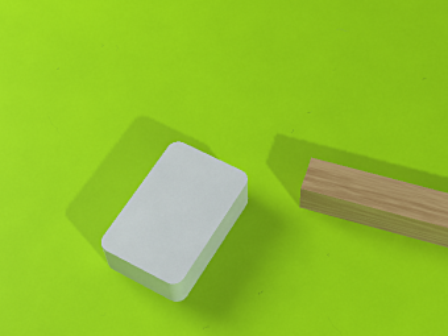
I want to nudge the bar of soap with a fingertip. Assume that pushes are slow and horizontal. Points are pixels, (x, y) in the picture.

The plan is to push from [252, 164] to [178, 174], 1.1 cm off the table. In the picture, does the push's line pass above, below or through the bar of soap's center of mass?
Above it

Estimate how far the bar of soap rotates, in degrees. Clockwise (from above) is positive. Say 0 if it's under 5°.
-17
